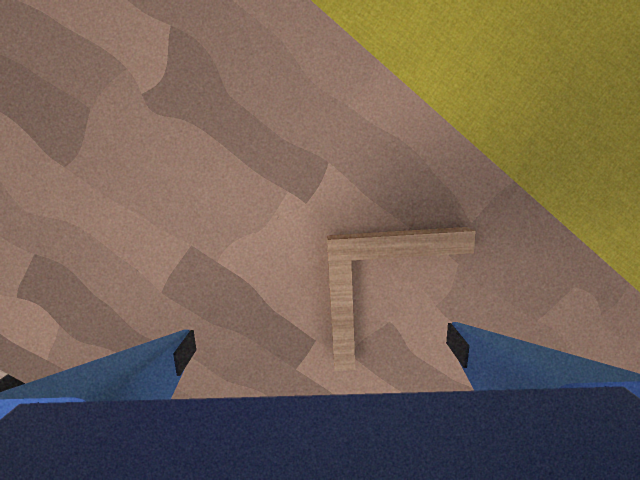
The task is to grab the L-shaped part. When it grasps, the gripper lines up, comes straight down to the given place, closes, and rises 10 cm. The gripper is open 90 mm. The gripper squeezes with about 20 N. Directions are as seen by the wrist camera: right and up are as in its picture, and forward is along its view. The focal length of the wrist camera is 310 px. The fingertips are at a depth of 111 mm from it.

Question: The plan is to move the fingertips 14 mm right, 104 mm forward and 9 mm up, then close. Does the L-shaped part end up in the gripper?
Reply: Yes.

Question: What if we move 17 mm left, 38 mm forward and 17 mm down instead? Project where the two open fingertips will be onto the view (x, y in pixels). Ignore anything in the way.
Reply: (192, 350) and (380, 345)

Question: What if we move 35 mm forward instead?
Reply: (225, 316) and (416, 310)

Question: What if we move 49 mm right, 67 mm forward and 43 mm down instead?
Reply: (328, 376) and (484, 372)

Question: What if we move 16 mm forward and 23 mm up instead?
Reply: (210, 270) and (431, 264)
